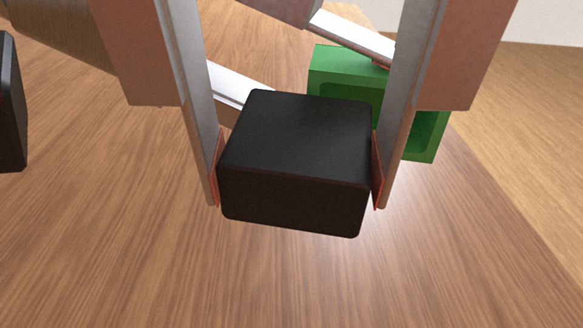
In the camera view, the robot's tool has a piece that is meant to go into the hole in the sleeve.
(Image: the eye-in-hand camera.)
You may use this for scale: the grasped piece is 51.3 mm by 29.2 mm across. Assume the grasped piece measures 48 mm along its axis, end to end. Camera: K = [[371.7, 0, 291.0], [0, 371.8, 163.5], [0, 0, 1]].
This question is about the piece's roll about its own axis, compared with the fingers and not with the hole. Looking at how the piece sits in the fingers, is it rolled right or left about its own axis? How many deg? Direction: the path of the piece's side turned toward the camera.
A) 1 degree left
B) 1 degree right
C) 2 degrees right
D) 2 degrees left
C
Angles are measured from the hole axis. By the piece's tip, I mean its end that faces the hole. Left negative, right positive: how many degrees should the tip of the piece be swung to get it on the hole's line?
-2°
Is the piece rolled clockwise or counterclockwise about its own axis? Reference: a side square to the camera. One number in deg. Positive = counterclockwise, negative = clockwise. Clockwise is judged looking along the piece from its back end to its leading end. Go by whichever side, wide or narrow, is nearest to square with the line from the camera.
6
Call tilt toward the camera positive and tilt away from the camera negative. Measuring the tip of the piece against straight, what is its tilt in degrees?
+6°
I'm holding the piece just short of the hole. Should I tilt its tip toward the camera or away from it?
Away from the camera.
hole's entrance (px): (374, 119)
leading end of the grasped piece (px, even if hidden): (308, 122)
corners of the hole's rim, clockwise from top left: (318, 81), (445, 96), (424, 154), (312, 140)
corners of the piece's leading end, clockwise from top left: (251, 88), (371, 103), (360, 153), (254, 138)
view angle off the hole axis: 31 degrees
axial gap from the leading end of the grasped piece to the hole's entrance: 6 mm
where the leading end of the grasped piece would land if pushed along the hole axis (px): (309, 115)
